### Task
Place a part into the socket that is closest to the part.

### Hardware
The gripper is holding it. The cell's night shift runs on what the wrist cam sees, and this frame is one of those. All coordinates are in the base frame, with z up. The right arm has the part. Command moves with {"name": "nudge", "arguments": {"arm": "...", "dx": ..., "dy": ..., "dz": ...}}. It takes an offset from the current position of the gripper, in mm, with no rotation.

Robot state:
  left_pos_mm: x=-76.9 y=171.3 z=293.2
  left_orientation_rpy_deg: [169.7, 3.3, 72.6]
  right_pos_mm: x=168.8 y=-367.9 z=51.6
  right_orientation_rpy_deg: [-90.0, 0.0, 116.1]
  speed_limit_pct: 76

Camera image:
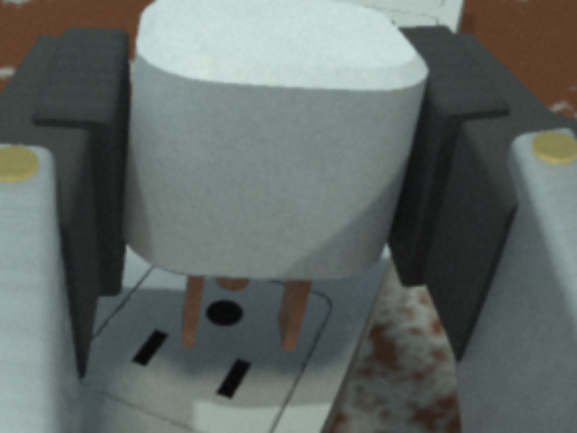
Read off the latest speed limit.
76%
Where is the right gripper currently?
x=168.8 y=-367.9 z=51.6
